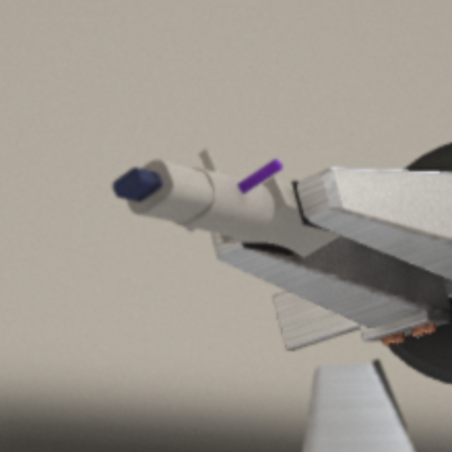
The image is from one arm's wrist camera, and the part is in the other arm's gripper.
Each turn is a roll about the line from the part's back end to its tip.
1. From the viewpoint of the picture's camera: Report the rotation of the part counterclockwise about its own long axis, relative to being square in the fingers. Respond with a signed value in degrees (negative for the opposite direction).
+10

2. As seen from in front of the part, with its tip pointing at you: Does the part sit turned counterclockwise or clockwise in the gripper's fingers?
Counterclockwise

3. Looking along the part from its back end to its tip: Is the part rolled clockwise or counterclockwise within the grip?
Clockwise

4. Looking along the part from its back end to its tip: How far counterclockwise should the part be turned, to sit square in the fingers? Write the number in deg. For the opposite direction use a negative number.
+10
